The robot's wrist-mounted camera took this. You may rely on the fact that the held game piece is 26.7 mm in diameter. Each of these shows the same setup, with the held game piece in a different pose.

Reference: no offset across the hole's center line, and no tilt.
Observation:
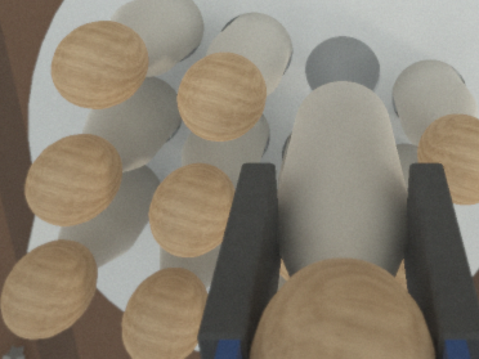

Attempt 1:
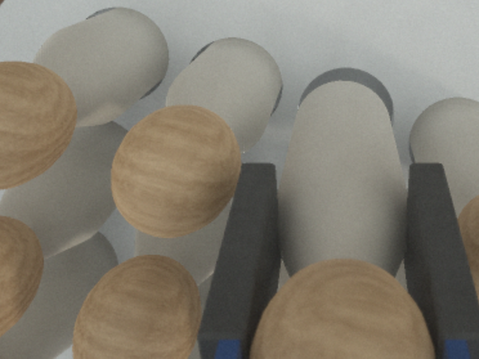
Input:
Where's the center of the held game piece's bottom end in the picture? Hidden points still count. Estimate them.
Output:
[342, 126]

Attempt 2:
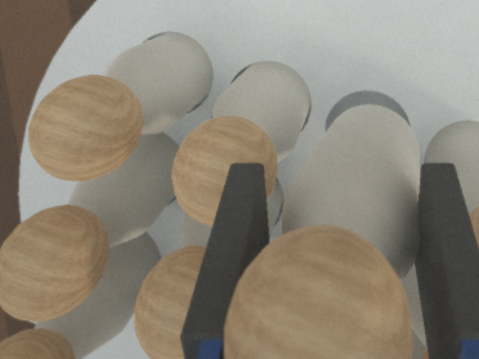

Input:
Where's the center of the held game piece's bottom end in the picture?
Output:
[370, 152]

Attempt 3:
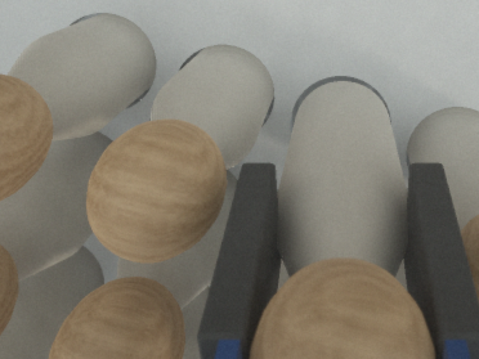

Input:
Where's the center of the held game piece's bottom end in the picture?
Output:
[342, 126]

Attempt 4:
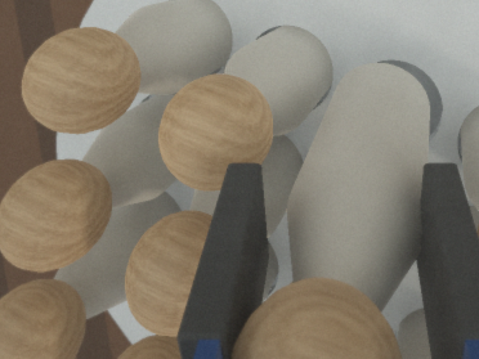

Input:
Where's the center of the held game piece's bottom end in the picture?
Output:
[381, 106]

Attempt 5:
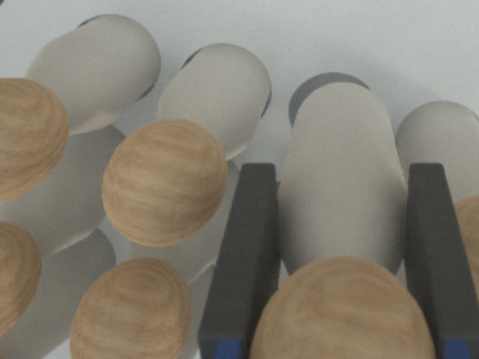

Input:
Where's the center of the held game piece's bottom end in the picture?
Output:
[342, 127]
